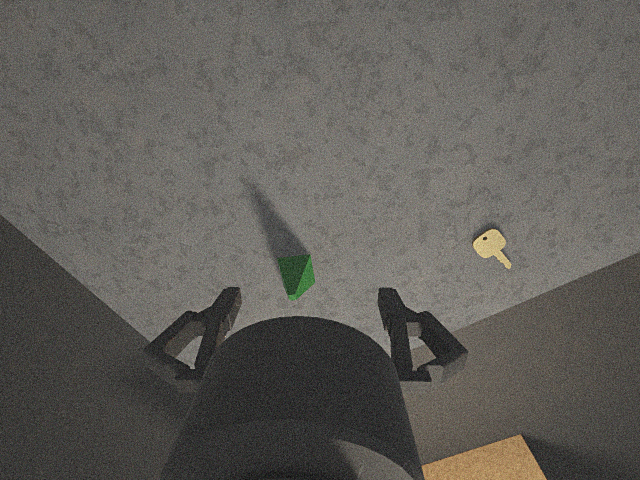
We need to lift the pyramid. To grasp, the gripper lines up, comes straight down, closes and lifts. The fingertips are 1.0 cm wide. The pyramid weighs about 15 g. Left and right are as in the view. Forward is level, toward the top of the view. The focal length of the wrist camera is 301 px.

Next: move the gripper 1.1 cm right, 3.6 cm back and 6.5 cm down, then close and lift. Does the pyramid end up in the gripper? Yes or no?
Yes

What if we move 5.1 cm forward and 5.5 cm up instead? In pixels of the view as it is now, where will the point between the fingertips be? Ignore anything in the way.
(301, 273)

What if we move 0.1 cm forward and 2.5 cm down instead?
(310, 273)

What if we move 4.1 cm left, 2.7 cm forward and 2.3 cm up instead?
(231, 279)

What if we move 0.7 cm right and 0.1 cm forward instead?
(319, 294)
